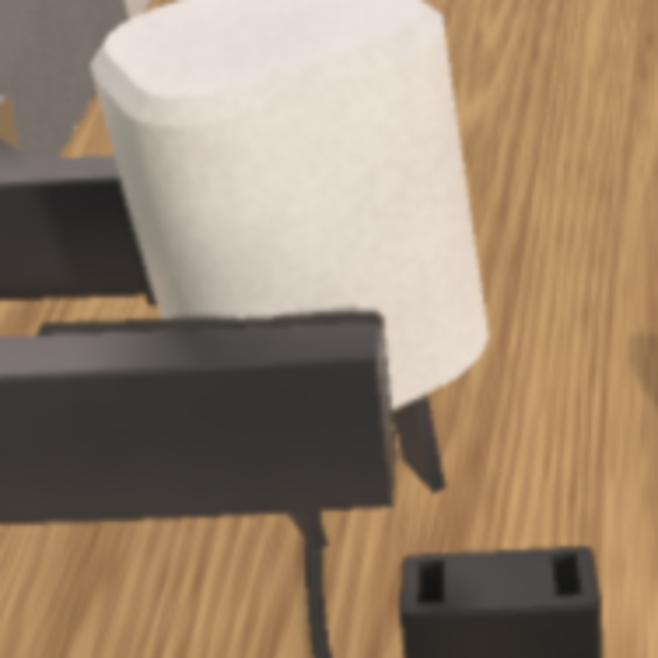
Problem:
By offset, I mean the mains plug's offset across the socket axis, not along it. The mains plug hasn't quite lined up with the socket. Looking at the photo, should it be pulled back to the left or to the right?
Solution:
It should be pulled back to the right.

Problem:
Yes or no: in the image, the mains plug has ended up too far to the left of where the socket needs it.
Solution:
Yes

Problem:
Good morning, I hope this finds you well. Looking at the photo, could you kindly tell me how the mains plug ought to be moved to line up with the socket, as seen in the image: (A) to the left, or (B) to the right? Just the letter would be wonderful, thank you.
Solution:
B

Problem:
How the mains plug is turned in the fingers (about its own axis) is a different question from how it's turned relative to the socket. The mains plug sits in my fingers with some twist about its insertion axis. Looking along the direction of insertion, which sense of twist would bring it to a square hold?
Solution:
Clockwise

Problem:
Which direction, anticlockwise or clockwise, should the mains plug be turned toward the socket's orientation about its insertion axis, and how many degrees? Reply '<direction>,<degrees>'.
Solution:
clockwise,29

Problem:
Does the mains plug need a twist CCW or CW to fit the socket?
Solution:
It needs a 29° twist CW.

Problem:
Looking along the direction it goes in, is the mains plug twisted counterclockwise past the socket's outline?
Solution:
Yes.

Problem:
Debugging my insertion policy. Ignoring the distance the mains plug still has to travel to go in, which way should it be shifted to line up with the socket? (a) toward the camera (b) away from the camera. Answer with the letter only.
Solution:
a

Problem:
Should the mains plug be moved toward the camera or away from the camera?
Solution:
toward the camera

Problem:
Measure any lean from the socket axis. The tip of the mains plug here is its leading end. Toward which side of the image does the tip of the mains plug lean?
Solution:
Right

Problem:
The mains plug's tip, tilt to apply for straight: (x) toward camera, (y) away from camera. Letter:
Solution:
x

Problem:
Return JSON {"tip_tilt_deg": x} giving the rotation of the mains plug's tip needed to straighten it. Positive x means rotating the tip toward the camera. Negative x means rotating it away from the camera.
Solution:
{"tip_tilt_deg": 12}
